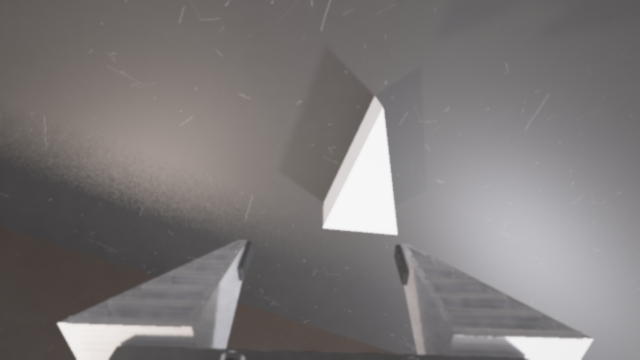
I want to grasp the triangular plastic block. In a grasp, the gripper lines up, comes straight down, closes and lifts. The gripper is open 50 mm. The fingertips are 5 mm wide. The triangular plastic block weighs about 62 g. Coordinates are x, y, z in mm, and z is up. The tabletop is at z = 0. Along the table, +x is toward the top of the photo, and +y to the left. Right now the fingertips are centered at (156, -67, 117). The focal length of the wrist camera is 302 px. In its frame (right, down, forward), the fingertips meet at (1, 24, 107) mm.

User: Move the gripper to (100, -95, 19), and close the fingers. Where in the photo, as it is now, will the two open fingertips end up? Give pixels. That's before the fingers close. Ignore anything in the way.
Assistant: (328, 221) and (397, 223)

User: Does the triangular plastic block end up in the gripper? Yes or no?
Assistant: No

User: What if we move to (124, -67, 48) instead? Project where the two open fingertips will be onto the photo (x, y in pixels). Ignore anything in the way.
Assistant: (283, 216) and (366, 218)

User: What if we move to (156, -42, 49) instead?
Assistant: (234, 167) and (324, 169)

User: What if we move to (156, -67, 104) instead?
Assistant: (260, 225) and (387, 228)

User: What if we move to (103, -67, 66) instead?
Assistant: (281, 263) and (367, 266)
